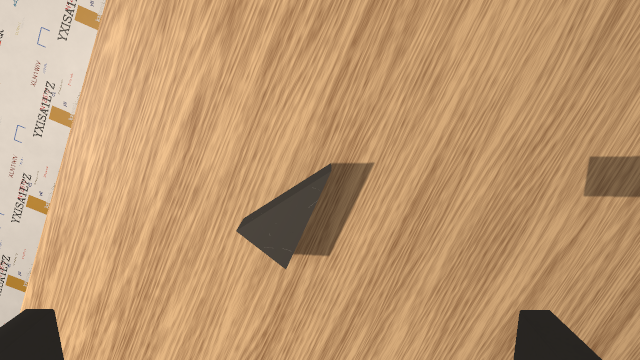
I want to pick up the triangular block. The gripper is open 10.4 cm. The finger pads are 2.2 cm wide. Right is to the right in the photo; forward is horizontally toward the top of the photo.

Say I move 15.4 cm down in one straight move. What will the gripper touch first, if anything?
Nothing

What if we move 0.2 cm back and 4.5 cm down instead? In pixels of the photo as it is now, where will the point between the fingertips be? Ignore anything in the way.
[299, 269]

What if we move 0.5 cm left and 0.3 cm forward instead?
[261, 341]

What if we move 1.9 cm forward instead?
[283, 278]
